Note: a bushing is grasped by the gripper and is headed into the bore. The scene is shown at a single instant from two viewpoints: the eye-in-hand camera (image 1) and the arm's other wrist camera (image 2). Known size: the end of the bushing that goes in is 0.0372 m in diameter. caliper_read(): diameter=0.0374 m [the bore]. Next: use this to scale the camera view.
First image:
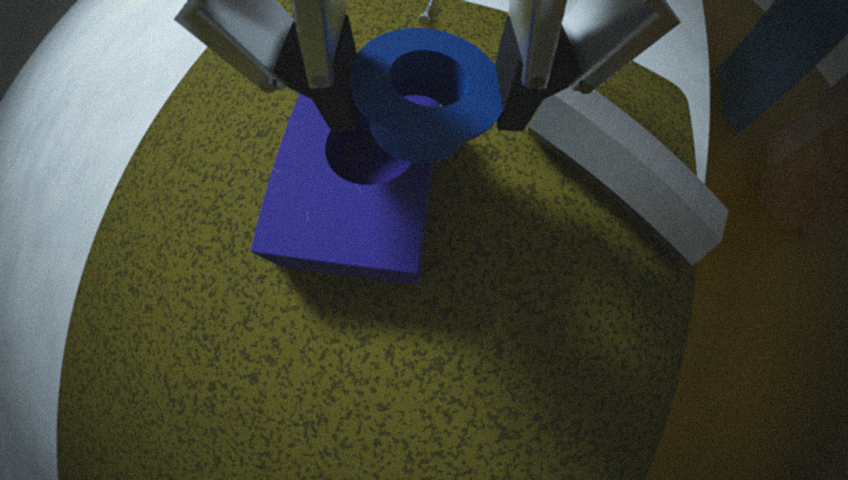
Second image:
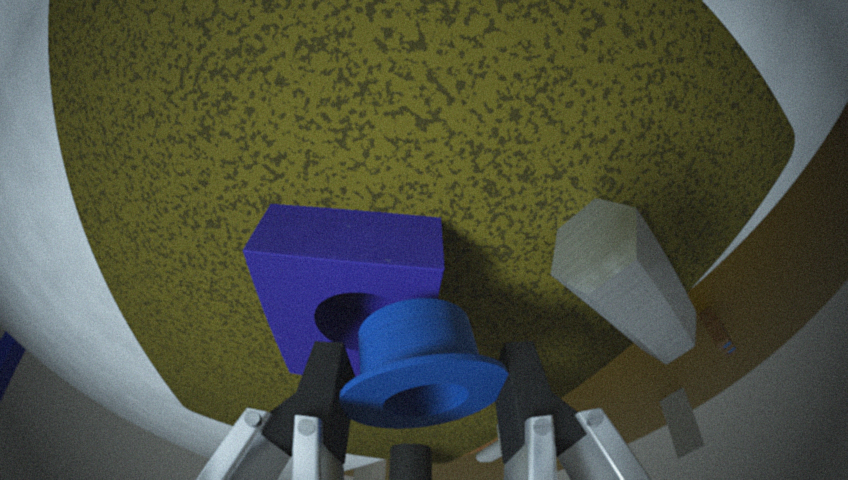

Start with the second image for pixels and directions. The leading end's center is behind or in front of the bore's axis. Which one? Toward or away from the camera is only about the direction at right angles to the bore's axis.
in front
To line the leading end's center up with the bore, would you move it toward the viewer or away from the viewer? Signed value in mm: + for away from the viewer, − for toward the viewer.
8
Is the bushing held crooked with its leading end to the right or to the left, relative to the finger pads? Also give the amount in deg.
left, 9°
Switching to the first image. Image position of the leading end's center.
(418, 120)
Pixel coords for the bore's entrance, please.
(371, 142)
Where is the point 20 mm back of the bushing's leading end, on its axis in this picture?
(427, 85)
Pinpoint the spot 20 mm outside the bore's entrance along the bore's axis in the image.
(363, 110)
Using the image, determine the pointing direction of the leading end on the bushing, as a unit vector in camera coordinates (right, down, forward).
[-0.16, 0.26, 0.95]
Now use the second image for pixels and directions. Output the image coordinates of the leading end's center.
(414, 334)
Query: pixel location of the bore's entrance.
(364, 326)
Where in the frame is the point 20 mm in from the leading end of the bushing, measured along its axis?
(423, 387)
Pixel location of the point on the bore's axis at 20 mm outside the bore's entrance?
(357, 375)
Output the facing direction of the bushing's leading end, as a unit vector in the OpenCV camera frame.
[-0.16, -0.64, 0.75]
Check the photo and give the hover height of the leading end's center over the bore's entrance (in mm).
7 mm
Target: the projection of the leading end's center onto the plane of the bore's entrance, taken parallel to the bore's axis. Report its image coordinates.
(414, 318)
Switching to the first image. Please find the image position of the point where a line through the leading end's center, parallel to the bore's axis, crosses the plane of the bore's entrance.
(418, 130)
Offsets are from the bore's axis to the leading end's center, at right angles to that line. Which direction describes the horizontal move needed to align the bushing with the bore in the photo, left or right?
Left
